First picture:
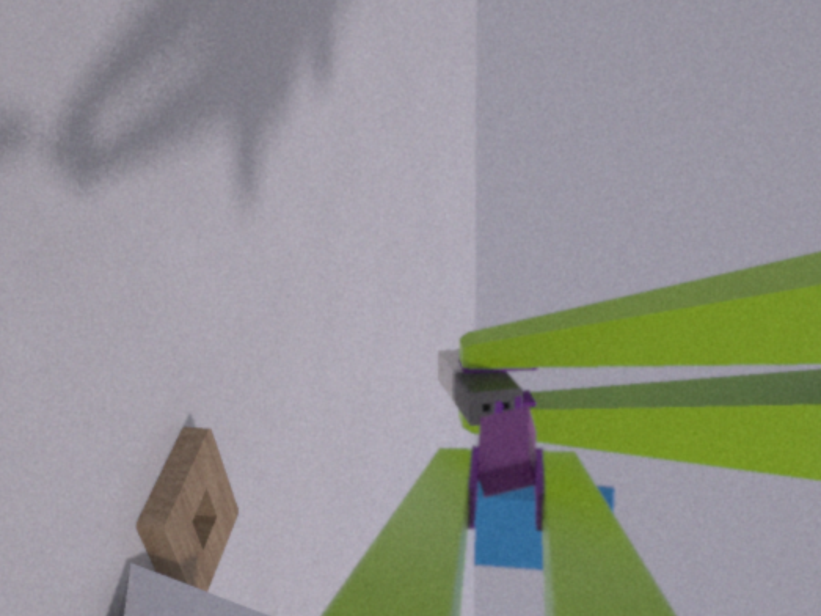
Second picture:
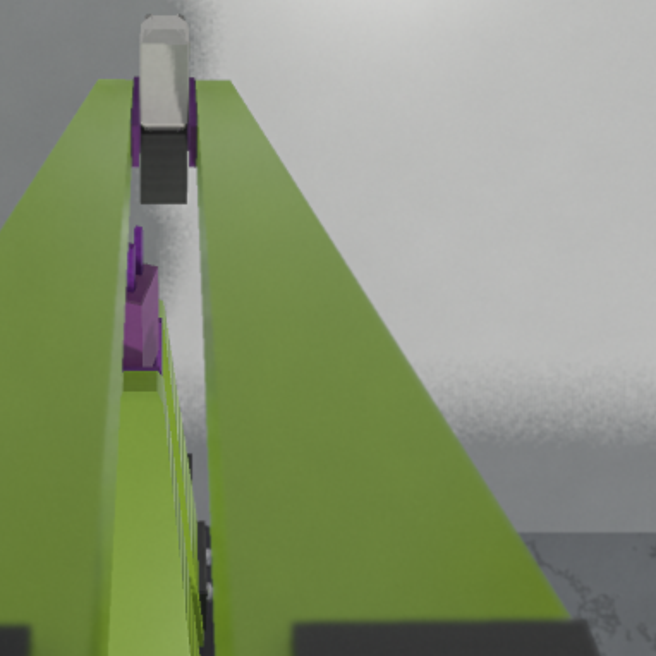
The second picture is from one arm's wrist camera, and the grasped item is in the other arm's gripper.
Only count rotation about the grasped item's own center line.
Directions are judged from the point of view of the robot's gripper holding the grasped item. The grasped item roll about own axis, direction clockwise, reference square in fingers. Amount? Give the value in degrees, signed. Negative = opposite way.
-17
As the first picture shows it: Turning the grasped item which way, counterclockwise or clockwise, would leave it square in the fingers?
clockwise
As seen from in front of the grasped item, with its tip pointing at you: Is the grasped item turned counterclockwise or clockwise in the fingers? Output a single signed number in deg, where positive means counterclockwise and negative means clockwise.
-17
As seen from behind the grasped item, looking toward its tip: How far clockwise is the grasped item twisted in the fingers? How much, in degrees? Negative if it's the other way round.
-17
